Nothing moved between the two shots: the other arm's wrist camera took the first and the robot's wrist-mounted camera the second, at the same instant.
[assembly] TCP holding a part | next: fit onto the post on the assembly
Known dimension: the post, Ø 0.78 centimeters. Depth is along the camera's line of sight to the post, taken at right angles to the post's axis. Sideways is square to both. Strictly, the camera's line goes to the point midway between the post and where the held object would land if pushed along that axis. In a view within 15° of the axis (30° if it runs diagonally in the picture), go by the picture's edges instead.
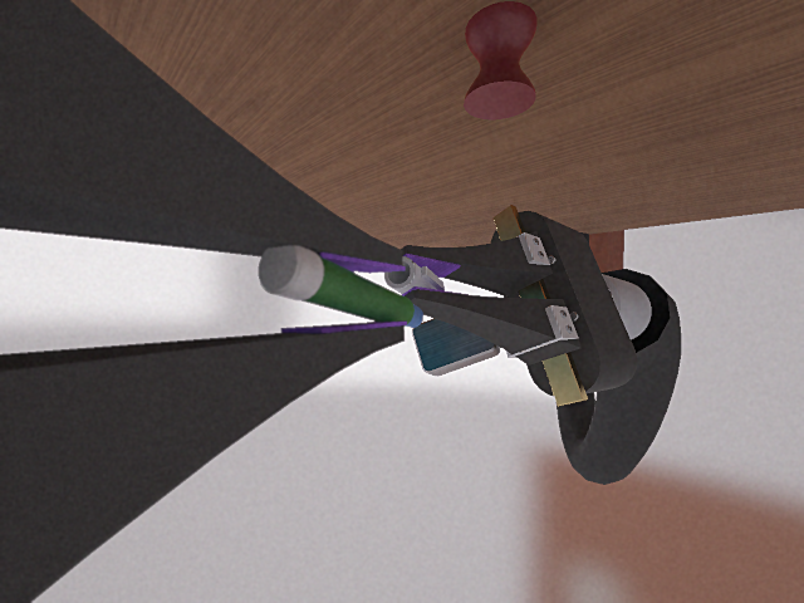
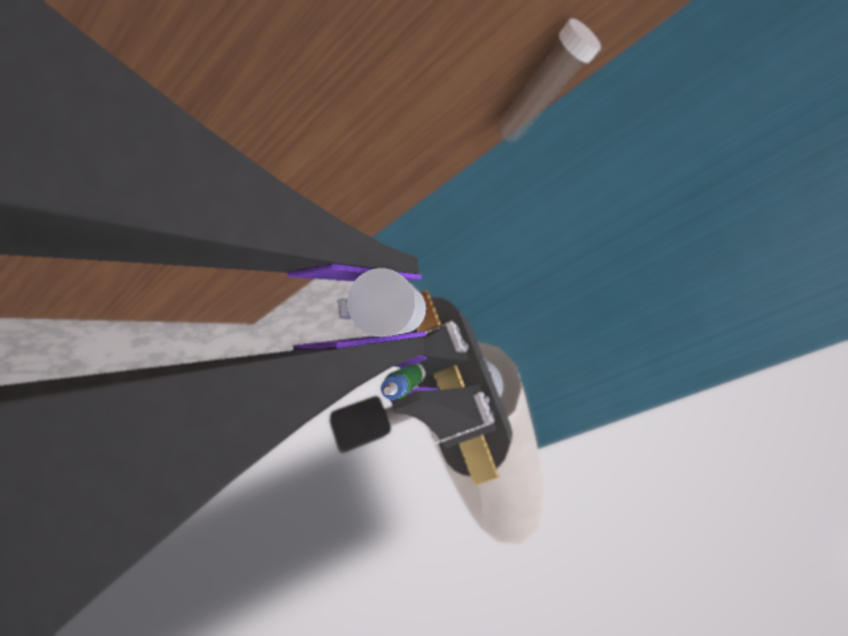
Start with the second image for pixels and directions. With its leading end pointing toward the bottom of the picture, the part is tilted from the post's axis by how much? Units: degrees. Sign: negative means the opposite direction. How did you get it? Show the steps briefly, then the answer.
Leading end at (401, 308)
30 mm back along its center line: (381, 302)
If it were straight, that would be at (378, 296)
The difference has a component of 6.6 px toward the bottom of the picture
At about 5.11 px/mm, that's 6.6 / 5.11 = 1.3 mm
Its back end leans asin(1.3 / 30) = 2° that way, so its leading end points toward the top of the picture
=> -2
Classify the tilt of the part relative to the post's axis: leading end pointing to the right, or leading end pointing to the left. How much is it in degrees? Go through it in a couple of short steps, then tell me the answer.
Leading end at (401, 308)
30 mm back along its center line: (381, 302)
If it were straight, that would be at (378, 296)
The difference has a component of 3.3 px to the right
At about 5.06 px/mm, that's 3.3 / 5.06 = 0.7 mm
Its back end leans asin(0.7 / 30) = 1° that way, so its leading end points to the left
=> 1 degree left
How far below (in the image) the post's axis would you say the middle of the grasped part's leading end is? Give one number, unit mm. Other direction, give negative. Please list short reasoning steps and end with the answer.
Leading end at (401, 308), post at (387, 391)
Gap along the axis ≈ 10.8 mm
Pushed straight on, it lands at (406, 311)
Its miss has a component of 79.1 px toward the top of the picture
Scale that way ≈ 3.38 px/mm
Offset = 79.1 / 3.38 = 23.4 mm
=> -23.4
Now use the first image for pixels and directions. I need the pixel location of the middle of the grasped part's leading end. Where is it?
(399, 272)
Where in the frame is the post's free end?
(420, 319)
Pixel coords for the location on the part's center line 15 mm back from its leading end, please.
(413, 283)
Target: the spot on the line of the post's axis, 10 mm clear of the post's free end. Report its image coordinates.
(430, 323)
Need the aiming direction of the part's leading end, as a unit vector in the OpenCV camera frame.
[-0.41, -0.23, -0.89]
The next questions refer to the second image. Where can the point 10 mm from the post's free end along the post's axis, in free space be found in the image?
(380, 395)
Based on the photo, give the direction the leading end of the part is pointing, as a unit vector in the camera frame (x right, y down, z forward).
[0.07, 0.02, 1.00]
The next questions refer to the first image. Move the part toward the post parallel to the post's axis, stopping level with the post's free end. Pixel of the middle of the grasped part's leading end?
(386, 264)
